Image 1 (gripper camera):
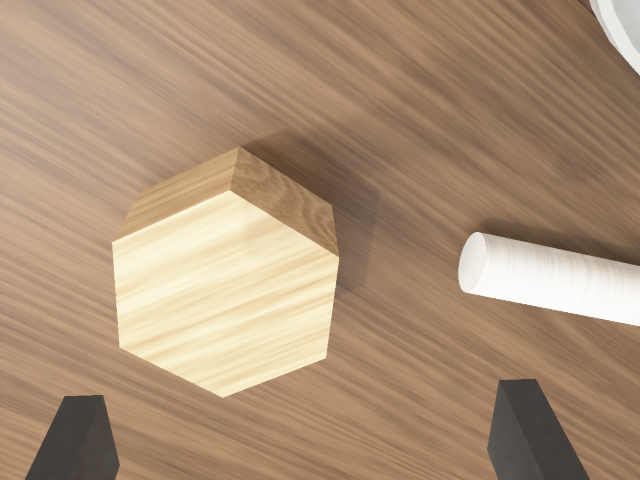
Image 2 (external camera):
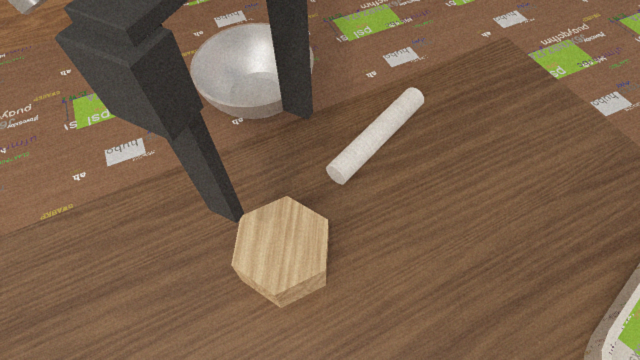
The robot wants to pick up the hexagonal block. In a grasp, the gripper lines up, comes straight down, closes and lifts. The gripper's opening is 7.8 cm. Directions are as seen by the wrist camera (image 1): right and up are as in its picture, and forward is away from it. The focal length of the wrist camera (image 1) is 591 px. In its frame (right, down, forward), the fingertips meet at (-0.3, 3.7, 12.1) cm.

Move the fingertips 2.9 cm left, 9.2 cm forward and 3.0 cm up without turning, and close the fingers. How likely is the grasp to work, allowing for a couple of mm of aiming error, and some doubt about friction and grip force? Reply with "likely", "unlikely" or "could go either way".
likely

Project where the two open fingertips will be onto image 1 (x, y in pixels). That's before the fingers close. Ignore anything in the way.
(122, 263) and (339, 256)

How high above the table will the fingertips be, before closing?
1.1 cm

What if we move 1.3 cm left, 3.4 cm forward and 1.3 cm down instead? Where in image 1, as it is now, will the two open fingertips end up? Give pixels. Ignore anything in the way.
(106, 440) and (404, 428)

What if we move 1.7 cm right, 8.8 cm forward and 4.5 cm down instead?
(249, 477) and (469, 468)
